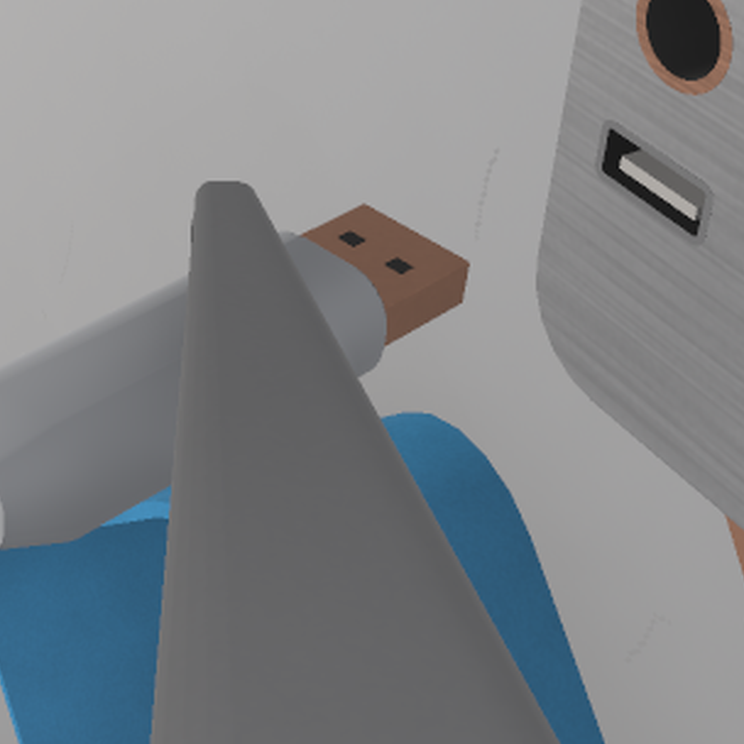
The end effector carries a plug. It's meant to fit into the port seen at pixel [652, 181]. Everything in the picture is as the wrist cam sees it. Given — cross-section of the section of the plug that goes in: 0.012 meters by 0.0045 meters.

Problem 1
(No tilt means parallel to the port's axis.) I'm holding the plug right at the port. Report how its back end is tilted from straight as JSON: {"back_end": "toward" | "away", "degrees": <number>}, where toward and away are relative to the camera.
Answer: {"back_end": "toward", "degrees": 12}
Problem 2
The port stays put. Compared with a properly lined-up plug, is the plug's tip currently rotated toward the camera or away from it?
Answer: The tip is rotated 12° away from the camera.
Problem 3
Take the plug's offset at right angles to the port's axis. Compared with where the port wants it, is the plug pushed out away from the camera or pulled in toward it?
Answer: Pushed out
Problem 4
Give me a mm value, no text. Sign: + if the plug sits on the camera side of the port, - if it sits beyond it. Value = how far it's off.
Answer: -6.6
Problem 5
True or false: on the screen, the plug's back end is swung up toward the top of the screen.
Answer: False
